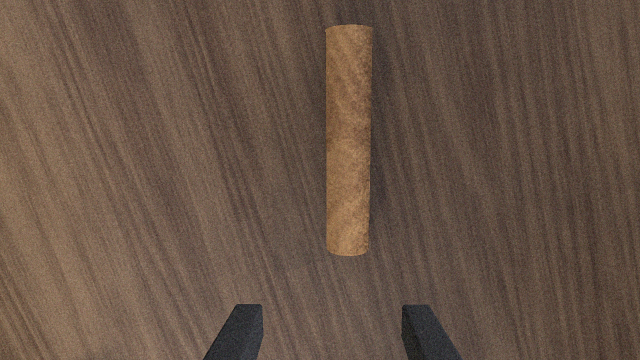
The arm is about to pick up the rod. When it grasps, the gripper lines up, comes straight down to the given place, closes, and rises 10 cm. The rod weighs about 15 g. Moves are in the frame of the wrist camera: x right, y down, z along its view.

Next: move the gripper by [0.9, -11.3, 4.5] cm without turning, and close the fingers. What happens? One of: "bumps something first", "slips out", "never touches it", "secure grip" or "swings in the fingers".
never touches it
